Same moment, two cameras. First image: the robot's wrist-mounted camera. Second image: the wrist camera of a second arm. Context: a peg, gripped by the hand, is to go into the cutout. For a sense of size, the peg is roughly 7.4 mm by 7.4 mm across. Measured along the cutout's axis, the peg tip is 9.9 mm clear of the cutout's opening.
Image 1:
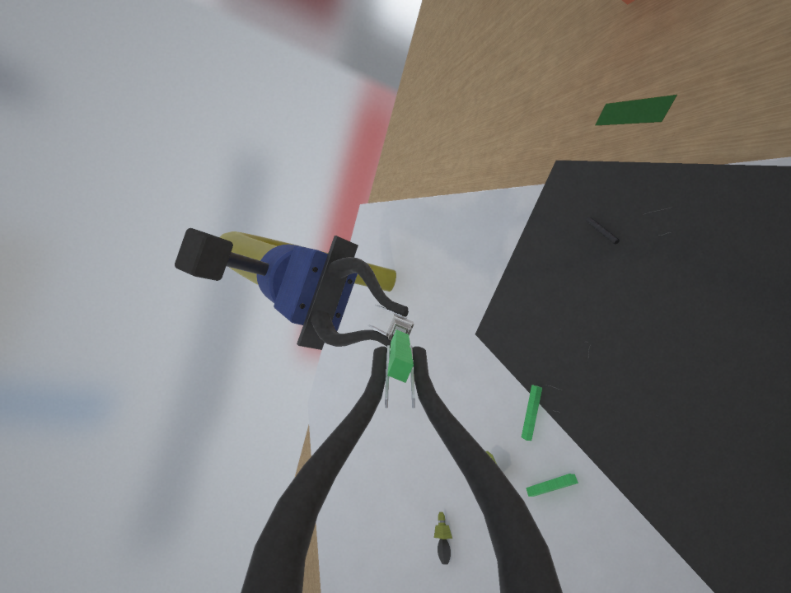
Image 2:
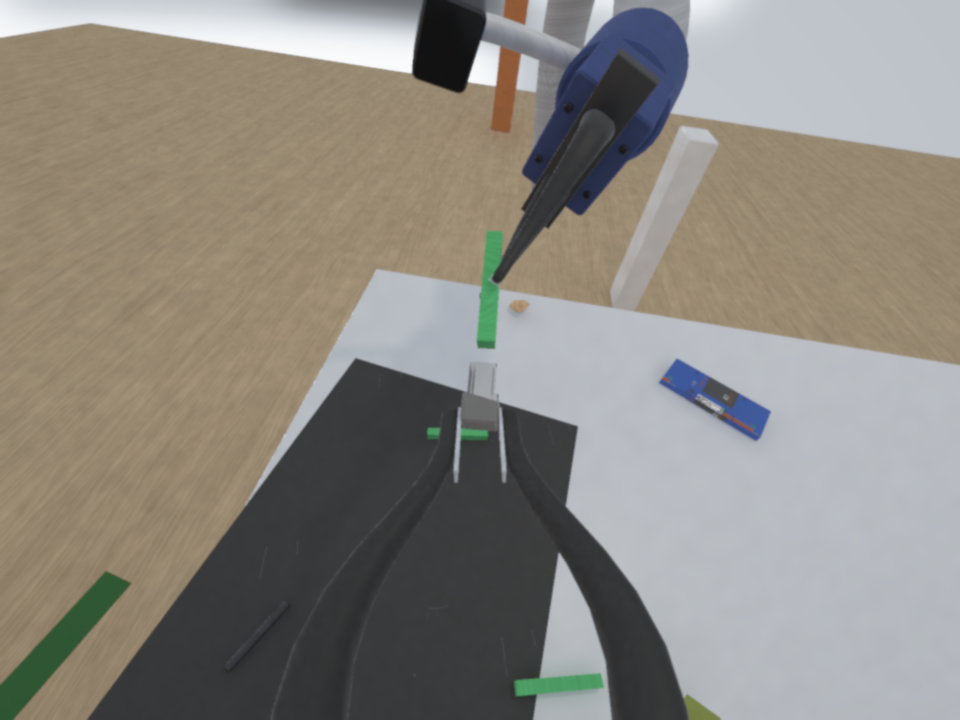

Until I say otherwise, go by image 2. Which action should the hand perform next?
It's lined up and straight, so push it straight in.

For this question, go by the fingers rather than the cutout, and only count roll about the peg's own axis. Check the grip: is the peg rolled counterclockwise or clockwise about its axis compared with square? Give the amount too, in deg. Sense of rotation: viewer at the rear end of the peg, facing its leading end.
clockwise, 23 deg
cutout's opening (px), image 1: (399, 334)
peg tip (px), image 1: (399, 338)
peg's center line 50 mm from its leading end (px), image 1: (400, 365)
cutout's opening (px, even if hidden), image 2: (484, 367)
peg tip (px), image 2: (486, 344)
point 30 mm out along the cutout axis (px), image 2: (489, 302)
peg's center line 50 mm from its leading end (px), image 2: (493, 246)
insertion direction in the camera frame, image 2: [-0.08, 0.92, -0.40]
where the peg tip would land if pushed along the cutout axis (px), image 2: (484, 367)
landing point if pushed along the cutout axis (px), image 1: (399, 334)
